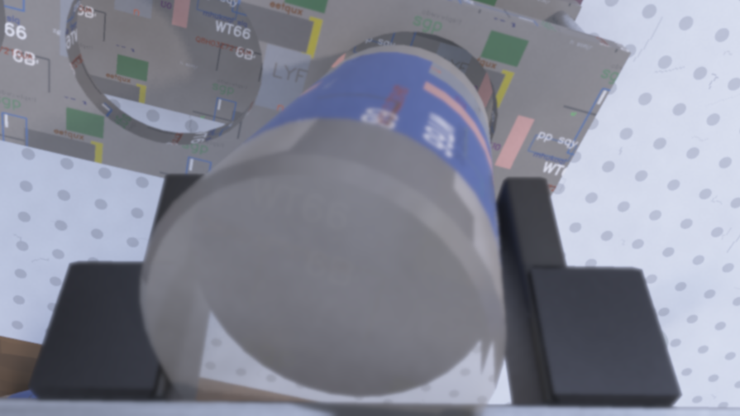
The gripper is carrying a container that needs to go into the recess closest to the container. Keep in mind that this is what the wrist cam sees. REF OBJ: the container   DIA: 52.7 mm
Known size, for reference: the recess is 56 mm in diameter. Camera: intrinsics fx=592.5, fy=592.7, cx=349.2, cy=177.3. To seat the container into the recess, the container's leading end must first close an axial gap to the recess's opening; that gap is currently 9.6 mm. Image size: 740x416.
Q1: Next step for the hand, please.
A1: Swing the container's back end 8 degrees right and 13 degrees away from the camera, pivoting on its leading end. Shift the container 2.9 mm right. Then slide it straight in.

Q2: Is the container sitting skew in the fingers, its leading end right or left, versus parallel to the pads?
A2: right
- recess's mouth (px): [404, 121]
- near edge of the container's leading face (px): [388, 51]
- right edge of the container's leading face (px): [481, 129]
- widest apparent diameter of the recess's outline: 186 px
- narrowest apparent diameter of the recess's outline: 165 px
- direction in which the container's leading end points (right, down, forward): [0.19, -0.35, 0.92]
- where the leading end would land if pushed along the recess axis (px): [394, 121]
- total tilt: 15 degrees
